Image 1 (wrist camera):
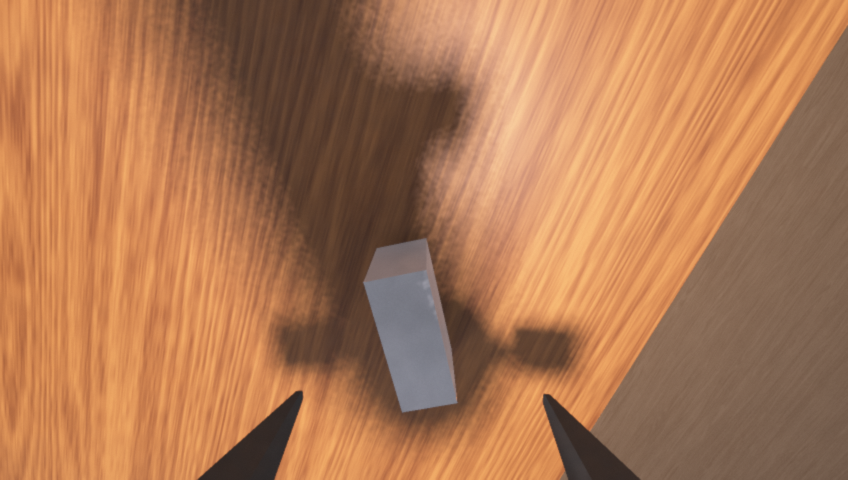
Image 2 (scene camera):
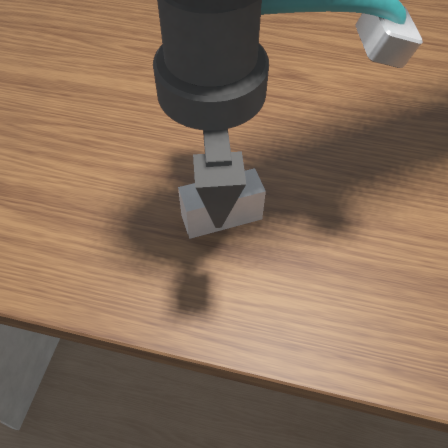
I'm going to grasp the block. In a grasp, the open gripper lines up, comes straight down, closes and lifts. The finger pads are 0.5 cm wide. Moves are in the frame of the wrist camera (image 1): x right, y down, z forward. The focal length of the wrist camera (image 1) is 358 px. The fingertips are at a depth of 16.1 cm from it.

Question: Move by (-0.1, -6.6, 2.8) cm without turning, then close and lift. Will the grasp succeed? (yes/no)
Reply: no
